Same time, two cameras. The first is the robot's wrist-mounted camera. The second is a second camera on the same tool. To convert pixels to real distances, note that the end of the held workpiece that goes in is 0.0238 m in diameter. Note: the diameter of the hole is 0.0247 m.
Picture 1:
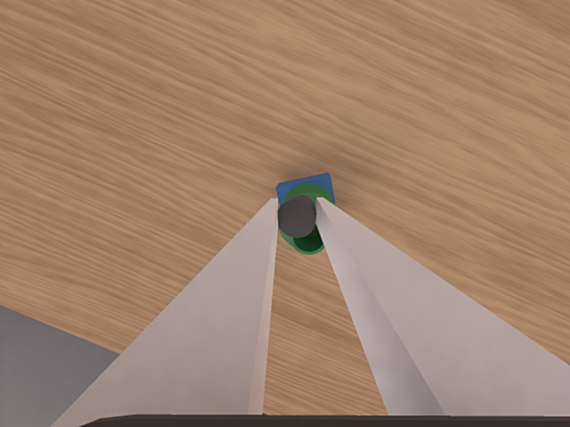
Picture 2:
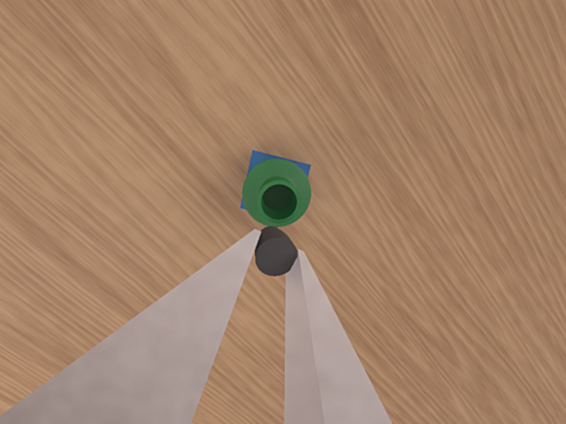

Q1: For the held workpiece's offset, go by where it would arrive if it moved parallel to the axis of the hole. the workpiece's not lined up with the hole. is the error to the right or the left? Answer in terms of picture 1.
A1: to the left

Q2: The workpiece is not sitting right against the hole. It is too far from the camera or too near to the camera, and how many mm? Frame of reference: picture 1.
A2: Too near to the camera, by 25.4 mm.

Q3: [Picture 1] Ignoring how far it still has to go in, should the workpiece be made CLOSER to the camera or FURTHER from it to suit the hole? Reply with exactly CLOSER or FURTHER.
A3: FURTHER

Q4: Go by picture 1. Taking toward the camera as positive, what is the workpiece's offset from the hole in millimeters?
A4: 25.4 mm

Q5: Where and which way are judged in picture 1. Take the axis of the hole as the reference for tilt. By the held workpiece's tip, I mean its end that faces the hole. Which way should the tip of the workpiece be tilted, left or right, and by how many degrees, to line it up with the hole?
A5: Left, 8 degrees
